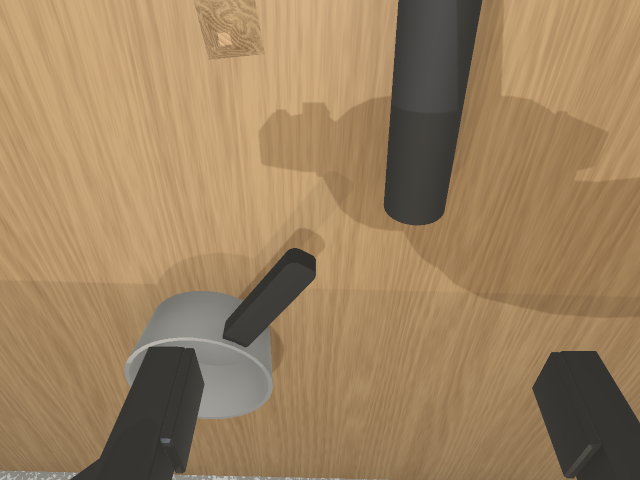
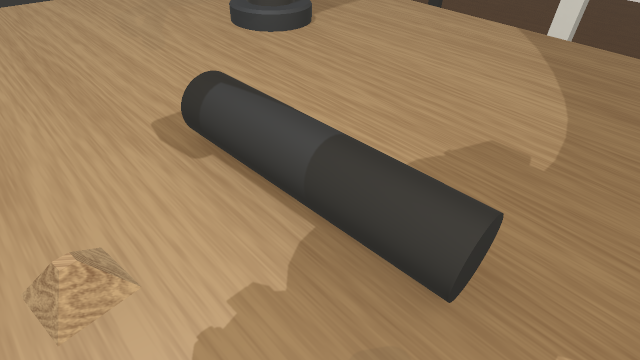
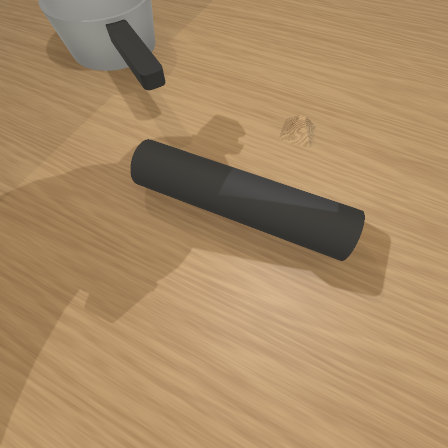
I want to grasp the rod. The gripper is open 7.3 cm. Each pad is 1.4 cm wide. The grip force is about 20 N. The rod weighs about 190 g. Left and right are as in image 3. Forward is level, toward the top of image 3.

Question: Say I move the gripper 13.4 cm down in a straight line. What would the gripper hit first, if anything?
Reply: Nothing
